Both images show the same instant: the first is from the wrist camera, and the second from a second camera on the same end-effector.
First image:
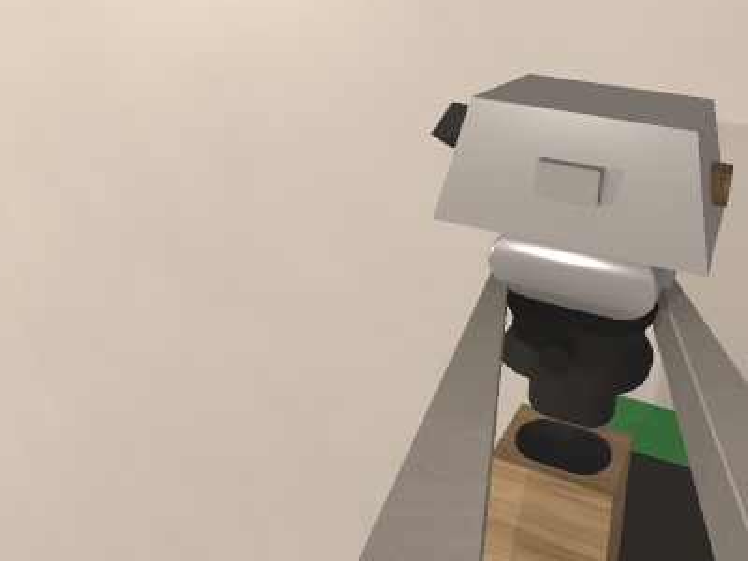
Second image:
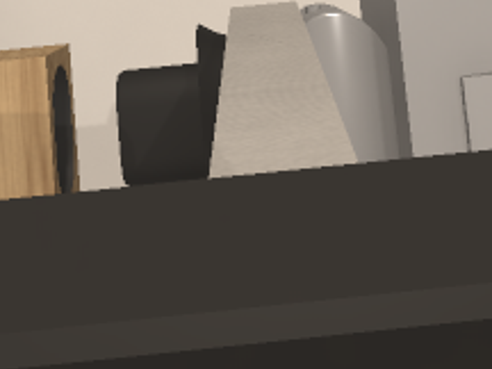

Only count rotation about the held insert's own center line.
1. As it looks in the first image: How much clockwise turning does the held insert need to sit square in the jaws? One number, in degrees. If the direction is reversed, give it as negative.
-20
